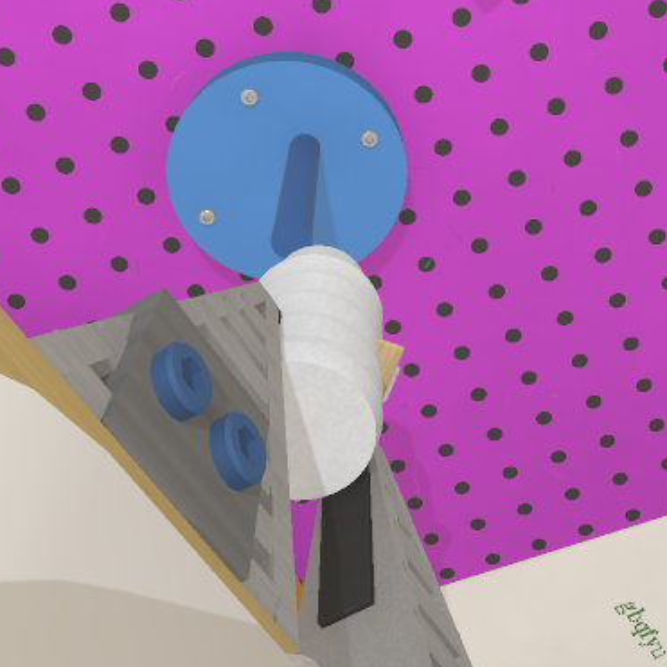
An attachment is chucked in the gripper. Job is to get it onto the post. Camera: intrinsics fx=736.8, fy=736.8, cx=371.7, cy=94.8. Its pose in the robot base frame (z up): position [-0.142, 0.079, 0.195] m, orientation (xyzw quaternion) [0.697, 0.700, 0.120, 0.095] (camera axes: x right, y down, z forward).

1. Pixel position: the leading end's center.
(319, 288)

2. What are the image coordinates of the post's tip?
(291, 241)

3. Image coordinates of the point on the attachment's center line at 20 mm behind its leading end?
(309, 348)

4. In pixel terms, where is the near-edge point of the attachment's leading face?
(324, 245)

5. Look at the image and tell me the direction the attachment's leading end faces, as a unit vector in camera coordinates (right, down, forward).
[0.01, -0.23, 0.97]

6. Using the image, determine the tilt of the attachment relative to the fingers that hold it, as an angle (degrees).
5

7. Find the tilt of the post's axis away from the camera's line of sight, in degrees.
29

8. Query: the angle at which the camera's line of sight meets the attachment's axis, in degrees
29

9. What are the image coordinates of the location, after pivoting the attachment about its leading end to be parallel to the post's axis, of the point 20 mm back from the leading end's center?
(315, 355)

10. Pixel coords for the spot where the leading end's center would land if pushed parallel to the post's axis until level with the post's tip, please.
(321, 254)

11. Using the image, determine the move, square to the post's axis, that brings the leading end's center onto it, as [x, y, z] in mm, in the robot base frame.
[-3.1, -6.1, 0.0]

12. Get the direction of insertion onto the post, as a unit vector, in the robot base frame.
[0.00, 0.00, -1.00]

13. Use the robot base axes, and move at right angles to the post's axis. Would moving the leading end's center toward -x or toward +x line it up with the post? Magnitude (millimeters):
3 mm -x

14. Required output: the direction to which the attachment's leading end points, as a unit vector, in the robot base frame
[0.07, 0.05, -1.00]

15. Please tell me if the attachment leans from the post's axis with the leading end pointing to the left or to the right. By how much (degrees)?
3 degrees right

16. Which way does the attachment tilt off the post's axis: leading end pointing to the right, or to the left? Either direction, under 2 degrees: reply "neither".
right

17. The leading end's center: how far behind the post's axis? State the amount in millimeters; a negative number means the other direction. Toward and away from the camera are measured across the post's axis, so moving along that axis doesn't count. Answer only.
2

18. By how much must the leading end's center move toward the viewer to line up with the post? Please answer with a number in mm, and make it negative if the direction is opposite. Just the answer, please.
2

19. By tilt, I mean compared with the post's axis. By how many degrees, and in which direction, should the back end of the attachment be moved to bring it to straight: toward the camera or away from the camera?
4°, away from the camera

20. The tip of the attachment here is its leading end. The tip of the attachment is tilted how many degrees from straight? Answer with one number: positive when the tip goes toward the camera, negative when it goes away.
-4°
